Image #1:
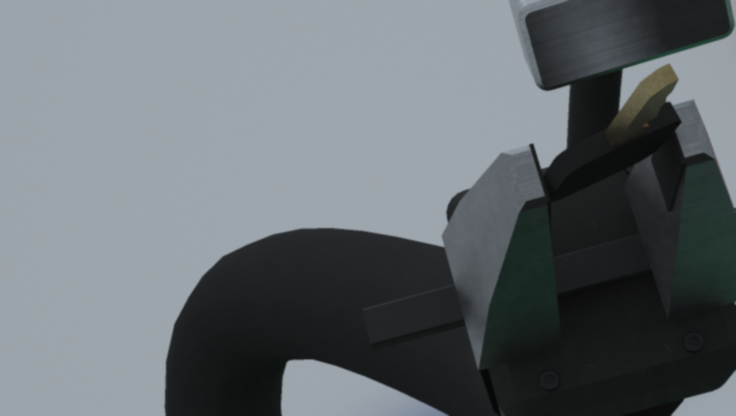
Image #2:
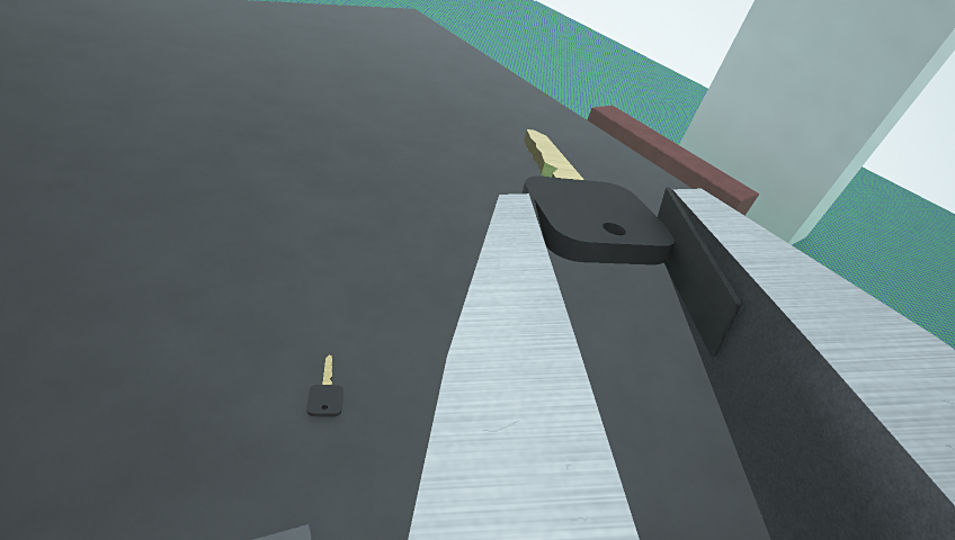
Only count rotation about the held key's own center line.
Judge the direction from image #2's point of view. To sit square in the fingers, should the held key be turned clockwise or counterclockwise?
Counterclockwise
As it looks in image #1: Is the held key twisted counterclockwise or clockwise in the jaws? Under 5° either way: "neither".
Counterclockwise
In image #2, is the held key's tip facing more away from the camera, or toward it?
Away
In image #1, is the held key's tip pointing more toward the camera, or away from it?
Toward
